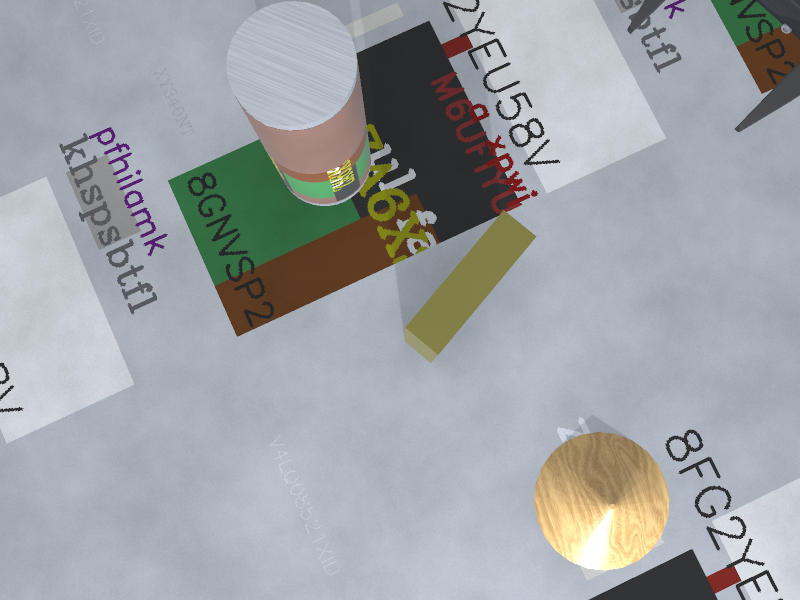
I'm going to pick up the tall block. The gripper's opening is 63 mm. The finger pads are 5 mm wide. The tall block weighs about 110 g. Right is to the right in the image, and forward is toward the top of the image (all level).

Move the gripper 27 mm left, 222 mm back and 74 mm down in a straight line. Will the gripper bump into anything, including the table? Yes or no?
No
